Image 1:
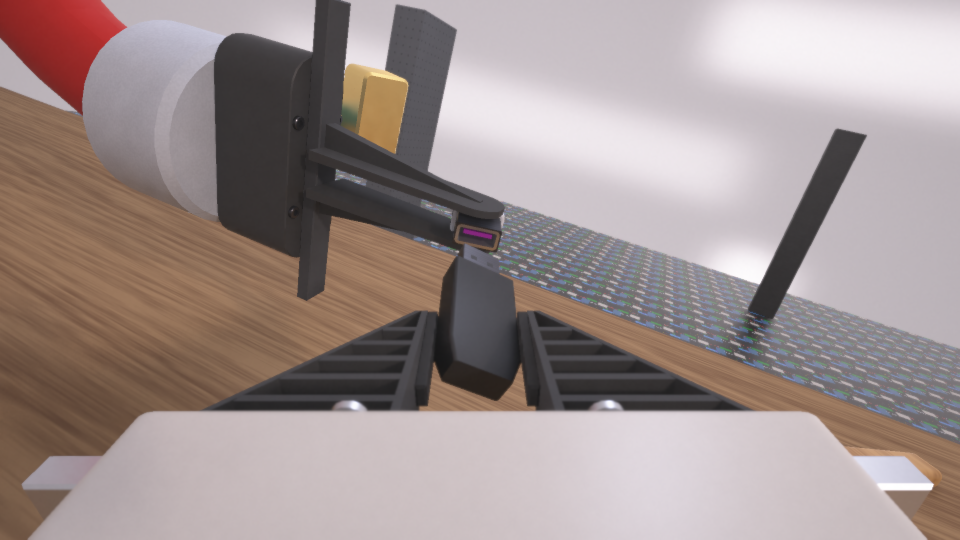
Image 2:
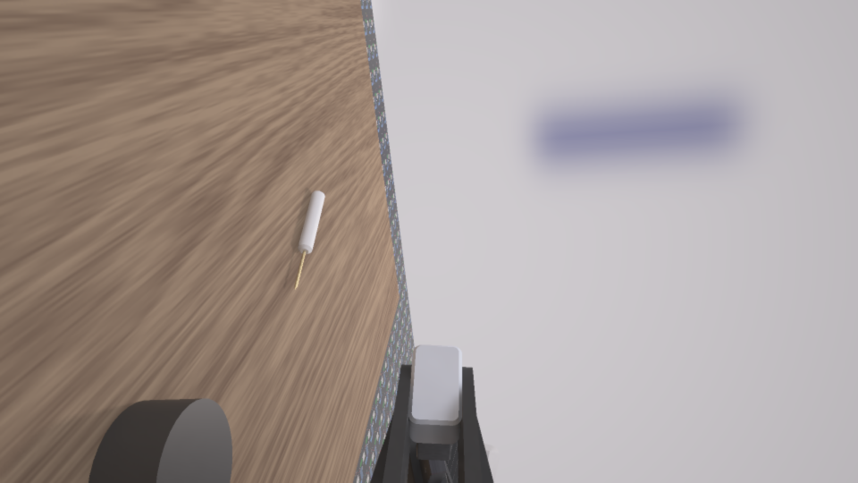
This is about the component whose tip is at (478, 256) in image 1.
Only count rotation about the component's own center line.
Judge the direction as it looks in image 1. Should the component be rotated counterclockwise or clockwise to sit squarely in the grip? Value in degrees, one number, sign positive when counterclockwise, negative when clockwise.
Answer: 28
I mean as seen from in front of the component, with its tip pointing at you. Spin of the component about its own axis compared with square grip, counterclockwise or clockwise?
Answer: Counterclockwise
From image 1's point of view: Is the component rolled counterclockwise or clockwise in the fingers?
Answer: Clockwise
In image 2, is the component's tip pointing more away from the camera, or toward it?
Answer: Toward
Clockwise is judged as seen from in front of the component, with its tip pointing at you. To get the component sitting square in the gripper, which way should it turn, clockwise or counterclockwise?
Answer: Clockwise
